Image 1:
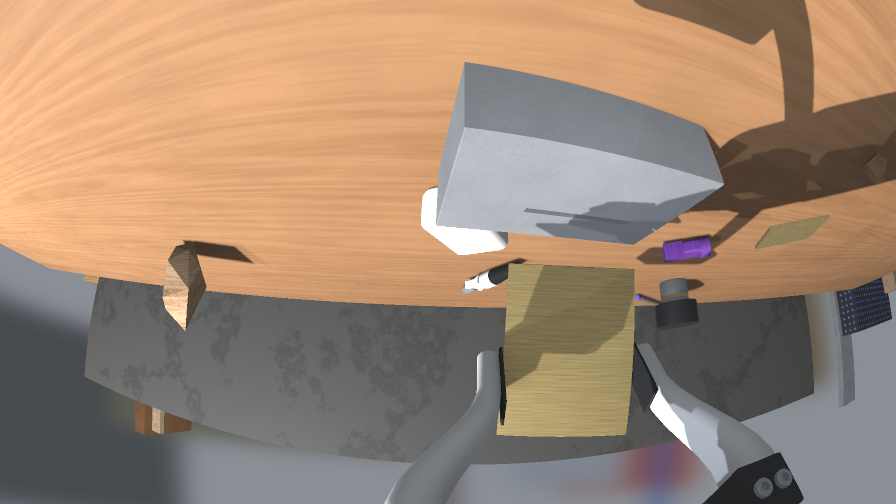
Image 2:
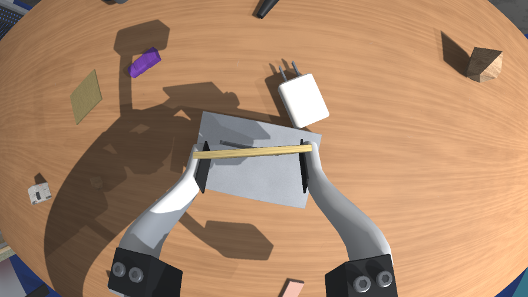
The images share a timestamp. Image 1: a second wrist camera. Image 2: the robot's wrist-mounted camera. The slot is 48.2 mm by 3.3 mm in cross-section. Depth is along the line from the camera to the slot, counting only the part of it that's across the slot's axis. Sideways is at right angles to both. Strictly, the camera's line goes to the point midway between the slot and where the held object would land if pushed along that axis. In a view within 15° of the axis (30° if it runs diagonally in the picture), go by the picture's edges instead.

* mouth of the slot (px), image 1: (580, 216)
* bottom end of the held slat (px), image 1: (573, 266)
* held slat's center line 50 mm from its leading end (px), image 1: (566, 405)
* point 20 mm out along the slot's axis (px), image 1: (586, 264)
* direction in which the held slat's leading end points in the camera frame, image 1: [0.08, -0.97, 0.24]
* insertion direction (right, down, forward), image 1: [0.02, -0.94, 0.35]
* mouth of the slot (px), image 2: (248, 148)
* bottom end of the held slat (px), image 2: (254, 154)
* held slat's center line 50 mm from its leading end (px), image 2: (252, 152)
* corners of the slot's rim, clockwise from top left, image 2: (220, 140), (279, 151), (278, 156), (219, 144)
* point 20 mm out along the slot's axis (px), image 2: (245, 149)
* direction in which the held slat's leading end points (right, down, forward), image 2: [-0.04, 0.06, 1.00]
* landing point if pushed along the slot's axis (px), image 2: (257, 151)
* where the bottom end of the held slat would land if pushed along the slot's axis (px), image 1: (567, 212)

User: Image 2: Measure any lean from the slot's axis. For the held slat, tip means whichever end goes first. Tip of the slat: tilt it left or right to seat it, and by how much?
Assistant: Right by 4°

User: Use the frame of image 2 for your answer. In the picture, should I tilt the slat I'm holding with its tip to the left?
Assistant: No

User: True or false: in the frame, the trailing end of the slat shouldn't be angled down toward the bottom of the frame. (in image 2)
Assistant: False

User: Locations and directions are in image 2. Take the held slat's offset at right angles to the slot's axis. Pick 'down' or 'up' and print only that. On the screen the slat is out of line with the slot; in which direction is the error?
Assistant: down

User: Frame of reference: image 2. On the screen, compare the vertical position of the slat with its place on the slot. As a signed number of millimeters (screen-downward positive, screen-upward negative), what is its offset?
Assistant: +3.0 mm

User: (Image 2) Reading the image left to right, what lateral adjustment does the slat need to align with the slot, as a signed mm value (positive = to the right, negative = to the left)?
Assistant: -6.4 mm

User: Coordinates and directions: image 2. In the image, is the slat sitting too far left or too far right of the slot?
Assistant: Right

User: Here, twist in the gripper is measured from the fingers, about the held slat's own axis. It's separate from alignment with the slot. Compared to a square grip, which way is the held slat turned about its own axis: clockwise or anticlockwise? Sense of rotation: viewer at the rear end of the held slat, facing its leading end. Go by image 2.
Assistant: anticlockwise

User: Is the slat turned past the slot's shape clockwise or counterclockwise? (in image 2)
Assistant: counterclockwise

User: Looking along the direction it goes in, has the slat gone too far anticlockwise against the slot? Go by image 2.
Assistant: Yes
